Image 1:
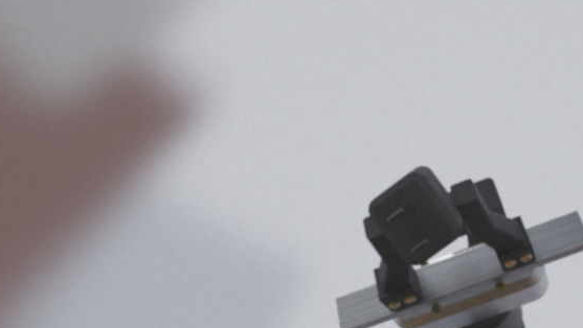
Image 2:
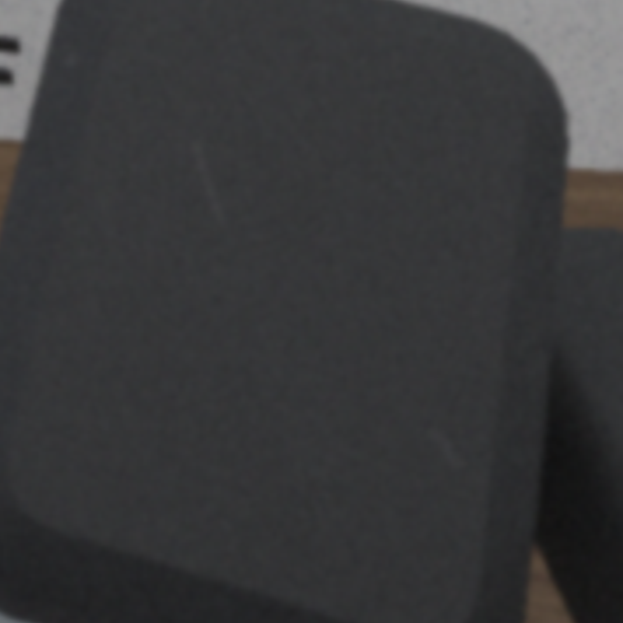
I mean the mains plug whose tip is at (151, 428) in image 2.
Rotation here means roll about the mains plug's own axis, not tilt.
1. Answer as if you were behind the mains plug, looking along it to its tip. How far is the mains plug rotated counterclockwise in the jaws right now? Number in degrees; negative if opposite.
-16
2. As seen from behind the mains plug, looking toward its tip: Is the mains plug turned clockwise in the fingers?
Yes
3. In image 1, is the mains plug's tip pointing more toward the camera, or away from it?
Toward
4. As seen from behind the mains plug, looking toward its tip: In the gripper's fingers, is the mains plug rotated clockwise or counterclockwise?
Clockwise
